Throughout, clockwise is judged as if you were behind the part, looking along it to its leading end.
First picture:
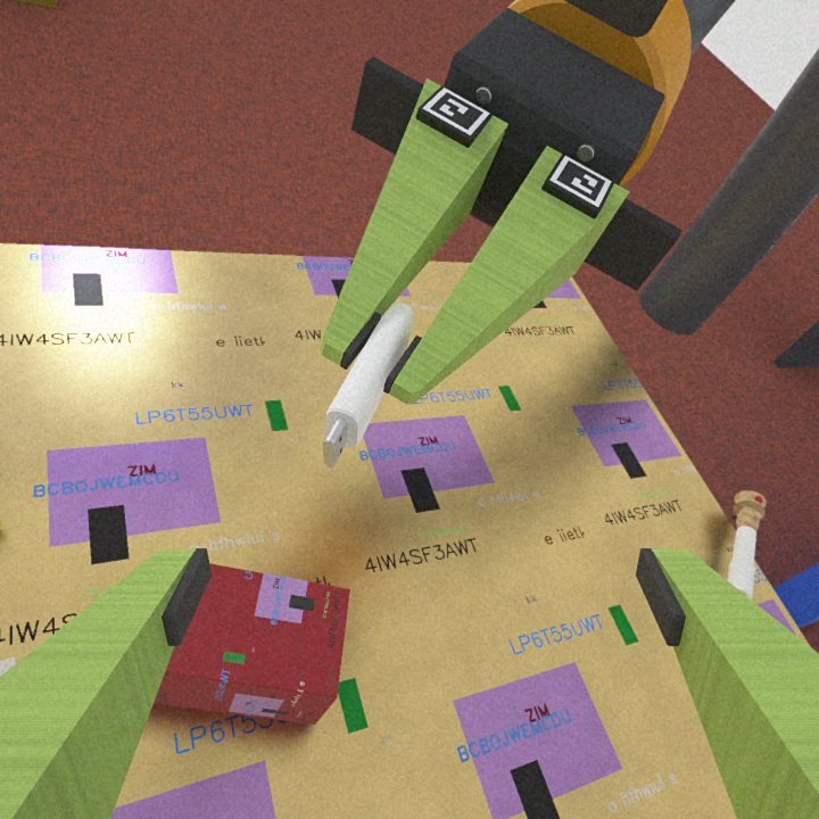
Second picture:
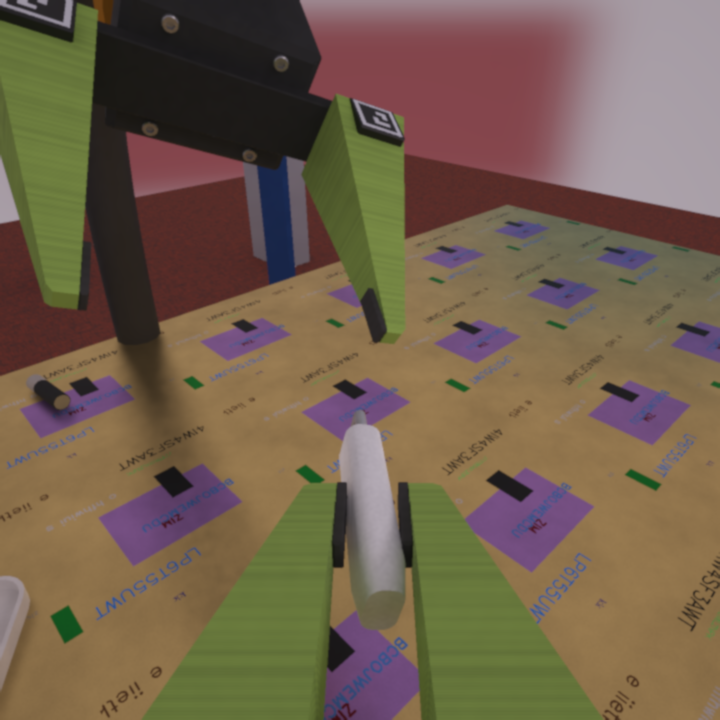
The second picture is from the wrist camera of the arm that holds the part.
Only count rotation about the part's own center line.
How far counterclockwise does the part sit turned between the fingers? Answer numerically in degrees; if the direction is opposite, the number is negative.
-14
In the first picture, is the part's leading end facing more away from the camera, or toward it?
Toward
